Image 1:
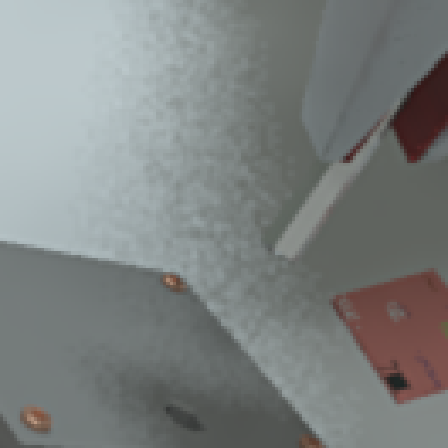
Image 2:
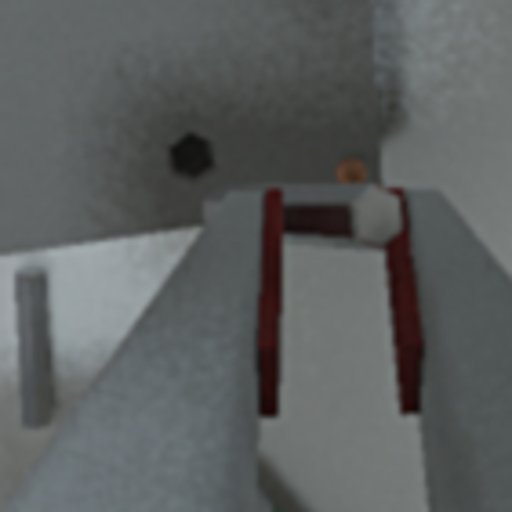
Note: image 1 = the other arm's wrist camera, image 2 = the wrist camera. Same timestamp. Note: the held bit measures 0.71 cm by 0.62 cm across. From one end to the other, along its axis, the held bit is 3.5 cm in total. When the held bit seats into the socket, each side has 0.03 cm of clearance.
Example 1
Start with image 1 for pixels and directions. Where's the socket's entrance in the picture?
(185, 415)
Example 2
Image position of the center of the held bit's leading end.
(276, 254)
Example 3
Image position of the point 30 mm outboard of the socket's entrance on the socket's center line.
(272, 270)
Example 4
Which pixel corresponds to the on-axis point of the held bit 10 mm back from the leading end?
(311, 202)
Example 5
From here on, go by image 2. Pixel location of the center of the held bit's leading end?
(223, 212)
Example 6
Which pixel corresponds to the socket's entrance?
(193, 156)
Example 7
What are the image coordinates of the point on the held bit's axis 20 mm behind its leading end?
(304, 214)
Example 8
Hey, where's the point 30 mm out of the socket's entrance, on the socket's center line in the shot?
(229, 204)
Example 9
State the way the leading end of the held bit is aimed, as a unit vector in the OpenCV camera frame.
[-0.54, 0.07, 0.84]
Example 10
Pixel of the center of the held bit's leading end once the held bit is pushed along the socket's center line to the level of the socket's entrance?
(185, 157)
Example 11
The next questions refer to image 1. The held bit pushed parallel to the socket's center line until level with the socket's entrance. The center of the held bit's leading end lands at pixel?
(180, 415)
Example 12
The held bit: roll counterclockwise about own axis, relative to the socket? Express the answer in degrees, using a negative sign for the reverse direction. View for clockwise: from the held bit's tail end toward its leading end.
-2
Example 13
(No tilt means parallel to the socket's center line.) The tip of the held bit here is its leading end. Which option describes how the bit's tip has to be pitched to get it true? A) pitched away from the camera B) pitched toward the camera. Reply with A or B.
A
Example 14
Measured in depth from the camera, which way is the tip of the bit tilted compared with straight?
Toward the camera
